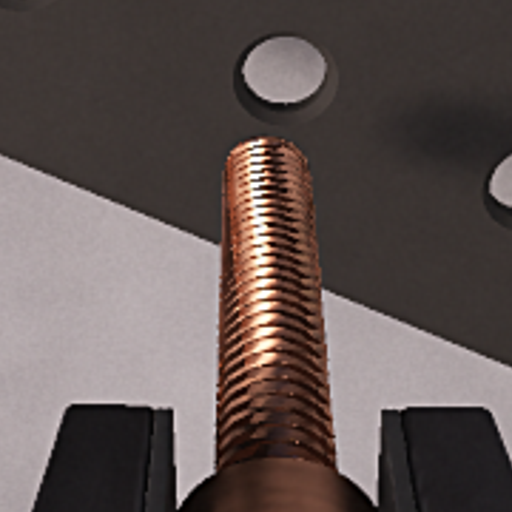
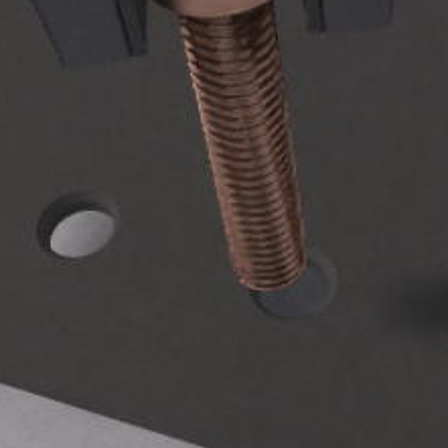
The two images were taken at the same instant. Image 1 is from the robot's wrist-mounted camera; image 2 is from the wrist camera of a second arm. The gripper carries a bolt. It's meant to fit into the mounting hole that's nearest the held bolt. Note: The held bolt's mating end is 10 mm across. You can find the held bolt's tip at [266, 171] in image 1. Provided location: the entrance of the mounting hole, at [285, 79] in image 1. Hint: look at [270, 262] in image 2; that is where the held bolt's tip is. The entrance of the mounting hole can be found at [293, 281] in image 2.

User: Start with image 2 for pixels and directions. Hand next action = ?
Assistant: Move the bolt 3 mm right and 5 mm away from the camera. Then guide it straight in.
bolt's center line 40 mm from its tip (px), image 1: [274, 417]
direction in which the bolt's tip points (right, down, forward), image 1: [0.04, -0.42, 0.91]
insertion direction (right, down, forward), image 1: [0.04, -0.42, 0.91]
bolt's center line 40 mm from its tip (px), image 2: [233, 52]
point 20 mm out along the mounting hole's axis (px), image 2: [280, 200]
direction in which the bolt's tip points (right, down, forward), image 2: [0.04, 0.67, 0.74]
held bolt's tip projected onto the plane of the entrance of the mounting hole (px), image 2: [279, 314]
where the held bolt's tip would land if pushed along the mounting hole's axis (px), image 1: [265, 116]
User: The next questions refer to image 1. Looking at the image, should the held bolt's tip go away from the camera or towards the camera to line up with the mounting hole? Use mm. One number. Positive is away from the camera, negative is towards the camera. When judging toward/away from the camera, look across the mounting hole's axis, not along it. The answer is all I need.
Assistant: -5
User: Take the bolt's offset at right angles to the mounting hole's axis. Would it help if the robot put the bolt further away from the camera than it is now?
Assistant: No
